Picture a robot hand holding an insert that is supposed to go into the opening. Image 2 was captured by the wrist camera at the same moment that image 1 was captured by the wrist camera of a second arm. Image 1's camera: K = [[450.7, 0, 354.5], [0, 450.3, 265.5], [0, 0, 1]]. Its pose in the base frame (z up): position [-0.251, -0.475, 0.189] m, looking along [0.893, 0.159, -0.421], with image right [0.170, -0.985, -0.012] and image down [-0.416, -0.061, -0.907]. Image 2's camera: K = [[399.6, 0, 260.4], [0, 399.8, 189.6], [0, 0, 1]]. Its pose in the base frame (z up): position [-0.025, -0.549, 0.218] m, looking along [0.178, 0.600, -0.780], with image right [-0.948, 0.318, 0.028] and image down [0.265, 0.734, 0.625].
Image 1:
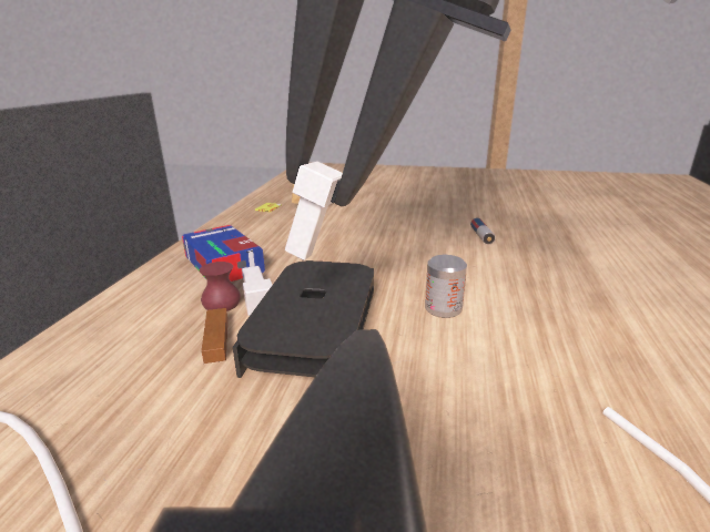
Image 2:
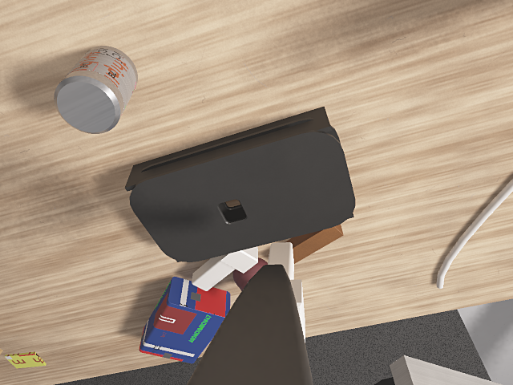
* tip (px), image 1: (297,253)
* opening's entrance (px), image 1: (313,293)
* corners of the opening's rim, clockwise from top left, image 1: (304,288), (326,289), (322,298), (299,296)
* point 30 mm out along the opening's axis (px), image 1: (311,257)
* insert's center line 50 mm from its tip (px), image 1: (319,184)
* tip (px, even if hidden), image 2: (282,254)
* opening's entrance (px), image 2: (232,212)
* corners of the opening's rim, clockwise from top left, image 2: (217,204), (237,199), (247,219), (227,224)
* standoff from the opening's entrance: 45.8 mm
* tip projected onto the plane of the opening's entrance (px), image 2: (277,200)
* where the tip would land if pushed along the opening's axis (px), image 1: (302,313)

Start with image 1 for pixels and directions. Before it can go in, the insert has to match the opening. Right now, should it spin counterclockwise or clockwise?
counterclockwise

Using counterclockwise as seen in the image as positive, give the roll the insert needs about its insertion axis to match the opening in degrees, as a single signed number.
12

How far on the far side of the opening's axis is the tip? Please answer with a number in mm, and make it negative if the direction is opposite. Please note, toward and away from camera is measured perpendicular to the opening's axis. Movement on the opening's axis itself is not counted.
-28.8

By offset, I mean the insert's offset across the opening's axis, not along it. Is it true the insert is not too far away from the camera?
Yes

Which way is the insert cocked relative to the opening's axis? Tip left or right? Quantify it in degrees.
left, 19 degrees

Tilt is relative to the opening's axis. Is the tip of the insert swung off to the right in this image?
No.

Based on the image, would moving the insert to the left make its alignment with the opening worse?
Yes

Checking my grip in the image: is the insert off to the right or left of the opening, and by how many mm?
Left, 9.0 mm

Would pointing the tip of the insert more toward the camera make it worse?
No
